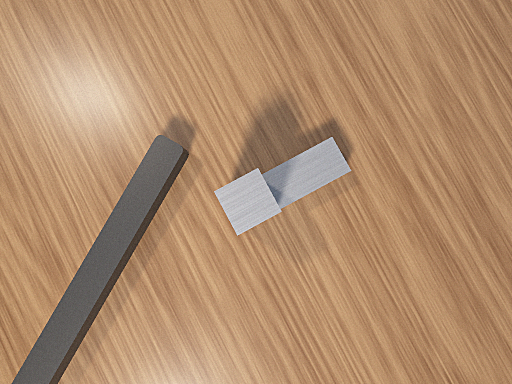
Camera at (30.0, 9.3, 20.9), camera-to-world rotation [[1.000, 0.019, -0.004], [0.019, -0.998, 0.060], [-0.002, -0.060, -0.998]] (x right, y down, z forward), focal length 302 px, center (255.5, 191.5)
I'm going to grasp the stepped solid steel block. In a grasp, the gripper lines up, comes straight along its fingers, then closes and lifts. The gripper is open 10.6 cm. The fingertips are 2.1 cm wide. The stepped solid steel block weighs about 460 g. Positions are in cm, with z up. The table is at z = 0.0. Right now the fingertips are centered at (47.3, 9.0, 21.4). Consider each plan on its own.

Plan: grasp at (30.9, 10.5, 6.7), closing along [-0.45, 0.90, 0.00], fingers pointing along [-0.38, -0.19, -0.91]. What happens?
The fingers miss it, and close on air.

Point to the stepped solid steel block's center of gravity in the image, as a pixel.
(271, 191)

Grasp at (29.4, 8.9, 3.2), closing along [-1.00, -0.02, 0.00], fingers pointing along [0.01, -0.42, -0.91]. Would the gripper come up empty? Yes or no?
No

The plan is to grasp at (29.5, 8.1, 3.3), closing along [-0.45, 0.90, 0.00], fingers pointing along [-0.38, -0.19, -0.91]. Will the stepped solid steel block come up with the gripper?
Yes
